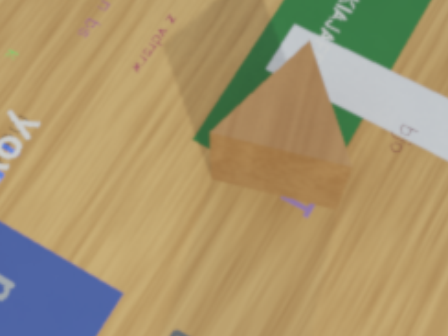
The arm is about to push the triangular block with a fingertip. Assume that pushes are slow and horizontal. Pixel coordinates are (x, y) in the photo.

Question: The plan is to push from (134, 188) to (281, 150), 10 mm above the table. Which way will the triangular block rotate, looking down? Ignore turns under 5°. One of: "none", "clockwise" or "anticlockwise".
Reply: none

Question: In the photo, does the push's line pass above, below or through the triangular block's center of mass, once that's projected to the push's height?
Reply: Through it

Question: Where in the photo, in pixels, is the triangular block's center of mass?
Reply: (286, 137)

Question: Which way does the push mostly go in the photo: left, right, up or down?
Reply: right
